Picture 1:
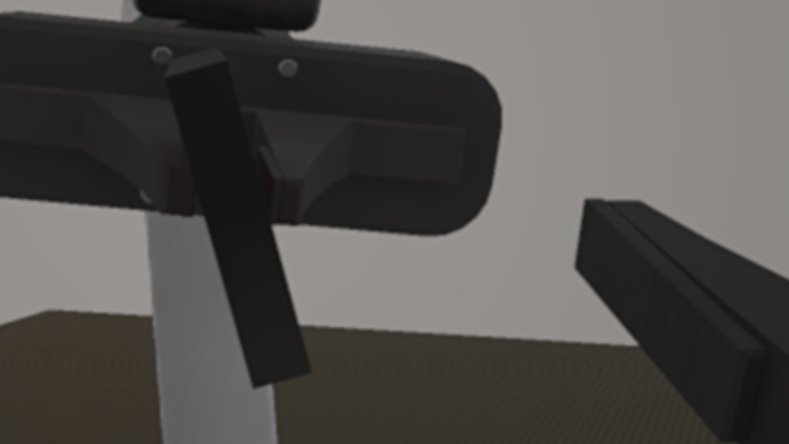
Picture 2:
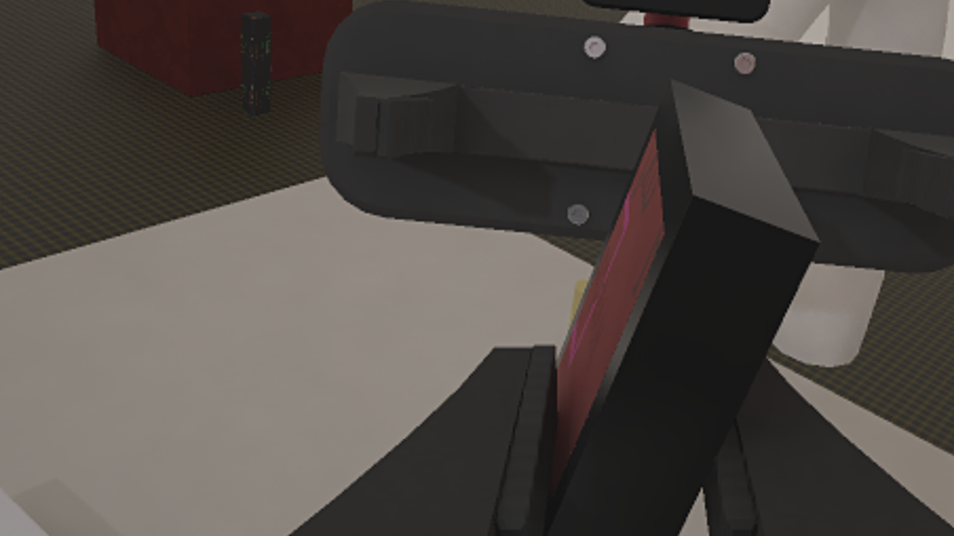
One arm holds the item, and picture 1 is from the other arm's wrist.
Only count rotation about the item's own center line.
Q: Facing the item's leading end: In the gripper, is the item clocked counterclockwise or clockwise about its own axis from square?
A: Counterclockwise

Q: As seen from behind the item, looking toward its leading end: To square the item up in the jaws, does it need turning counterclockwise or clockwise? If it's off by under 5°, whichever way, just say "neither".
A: Counterclockwise

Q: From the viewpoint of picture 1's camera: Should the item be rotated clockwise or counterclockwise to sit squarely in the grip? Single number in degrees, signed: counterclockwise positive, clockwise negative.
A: -21
